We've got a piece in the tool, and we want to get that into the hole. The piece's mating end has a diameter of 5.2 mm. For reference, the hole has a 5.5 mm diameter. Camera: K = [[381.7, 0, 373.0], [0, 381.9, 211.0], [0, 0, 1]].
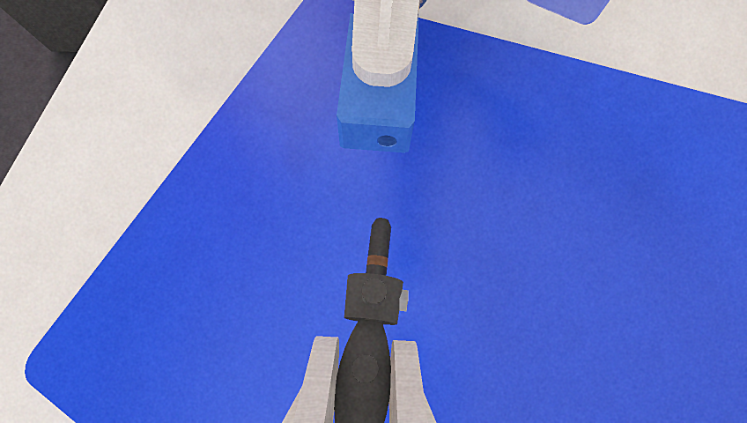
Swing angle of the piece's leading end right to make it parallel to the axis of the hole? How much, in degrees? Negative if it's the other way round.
-2
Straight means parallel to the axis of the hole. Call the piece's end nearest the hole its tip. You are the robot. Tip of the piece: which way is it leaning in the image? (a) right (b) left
a
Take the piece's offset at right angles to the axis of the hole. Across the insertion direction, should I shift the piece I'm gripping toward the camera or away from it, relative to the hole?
I should shift it toward the camera.
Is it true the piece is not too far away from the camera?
No
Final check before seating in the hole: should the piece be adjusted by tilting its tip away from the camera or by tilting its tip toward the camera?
It should be adjusted by tilting its tip 2° away from the camera.
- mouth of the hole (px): [386, 141]
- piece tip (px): [382, 220]
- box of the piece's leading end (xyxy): [375, 217, 388, 222]
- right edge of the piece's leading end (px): [388, 220]
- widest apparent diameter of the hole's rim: 19 px
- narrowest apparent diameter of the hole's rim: 11 px
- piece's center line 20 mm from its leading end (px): [373, 296]
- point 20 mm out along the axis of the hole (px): [382, 205]
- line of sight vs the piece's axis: 71°
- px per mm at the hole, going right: 3.5
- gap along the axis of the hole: 23 mm
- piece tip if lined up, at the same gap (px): [381, 217]
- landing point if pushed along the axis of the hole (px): [387, 144]
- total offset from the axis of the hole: 1 mm
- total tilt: 3°
